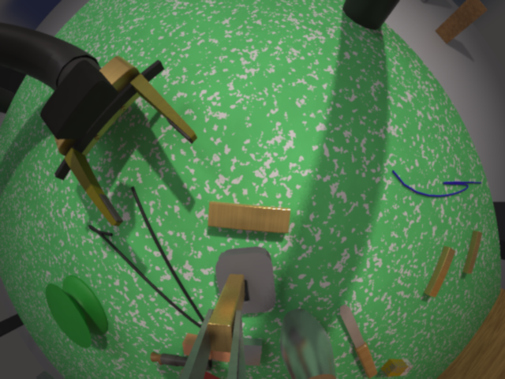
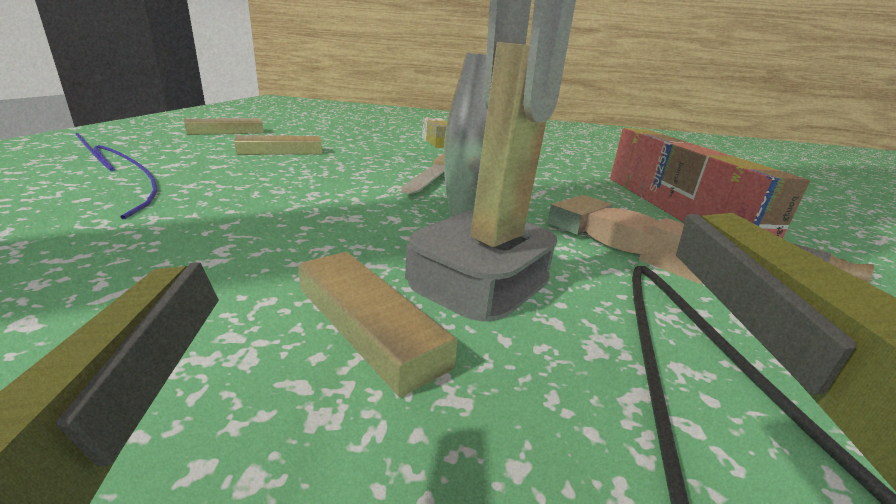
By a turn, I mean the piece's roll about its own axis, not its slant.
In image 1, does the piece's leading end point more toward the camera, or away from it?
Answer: away

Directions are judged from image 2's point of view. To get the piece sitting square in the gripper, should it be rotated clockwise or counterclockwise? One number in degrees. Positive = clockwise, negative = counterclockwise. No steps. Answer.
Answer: 0.0
